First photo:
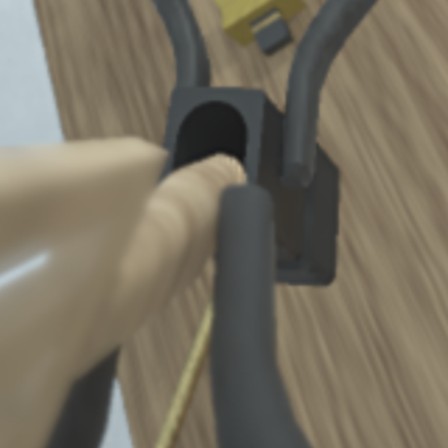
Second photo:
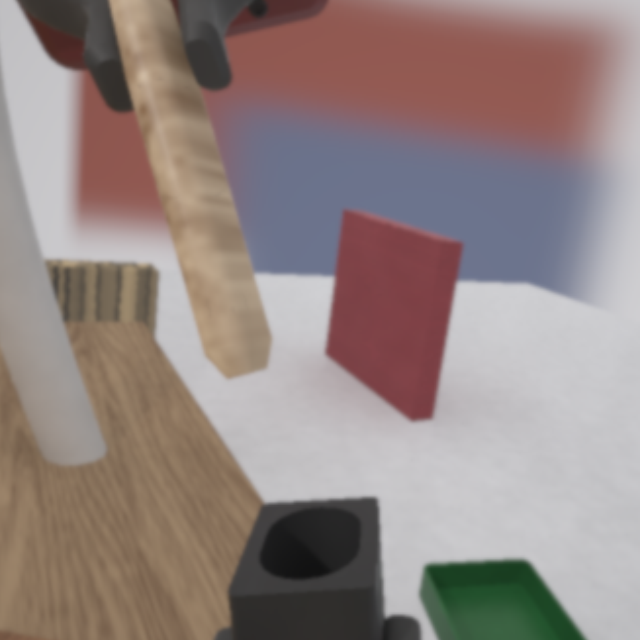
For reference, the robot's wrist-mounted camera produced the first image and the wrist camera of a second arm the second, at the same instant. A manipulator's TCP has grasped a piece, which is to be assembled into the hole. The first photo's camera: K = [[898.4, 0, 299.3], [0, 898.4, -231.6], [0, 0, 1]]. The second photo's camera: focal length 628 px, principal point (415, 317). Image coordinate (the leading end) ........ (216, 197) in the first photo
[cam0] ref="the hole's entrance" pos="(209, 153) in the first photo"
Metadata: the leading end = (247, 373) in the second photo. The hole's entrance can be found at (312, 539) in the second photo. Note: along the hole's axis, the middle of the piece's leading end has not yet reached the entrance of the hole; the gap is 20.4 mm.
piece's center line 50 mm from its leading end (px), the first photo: (171, 237)
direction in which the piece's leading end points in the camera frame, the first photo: [0.00, 0.37, 0.93]
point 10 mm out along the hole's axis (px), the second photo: (306, 469)
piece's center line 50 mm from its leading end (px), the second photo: (153, 42)
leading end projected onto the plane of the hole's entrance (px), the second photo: (260, 505)
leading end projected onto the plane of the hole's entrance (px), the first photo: (253, 222)

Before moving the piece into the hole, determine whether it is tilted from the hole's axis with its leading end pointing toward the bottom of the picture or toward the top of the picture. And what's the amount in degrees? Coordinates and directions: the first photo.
up, 15°

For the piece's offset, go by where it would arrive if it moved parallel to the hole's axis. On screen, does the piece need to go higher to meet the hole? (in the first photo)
Yes

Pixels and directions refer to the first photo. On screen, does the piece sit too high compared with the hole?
No

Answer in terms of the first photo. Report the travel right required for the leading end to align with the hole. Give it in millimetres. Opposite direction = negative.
-8

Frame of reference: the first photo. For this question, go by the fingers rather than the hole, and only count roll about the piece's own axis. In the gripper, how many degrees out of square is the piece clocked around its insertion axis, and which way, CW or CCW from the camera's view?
25° CW

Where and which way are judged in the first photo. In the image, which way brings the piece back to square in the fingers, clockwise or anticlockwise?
anticlockwise

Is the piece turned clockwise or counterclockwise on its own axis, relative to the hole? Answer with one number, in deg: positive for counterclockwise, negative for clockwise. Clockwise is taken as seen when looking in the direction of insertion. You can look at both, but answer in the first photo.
-19

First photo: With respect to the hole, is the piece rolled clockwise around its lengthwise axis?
yes
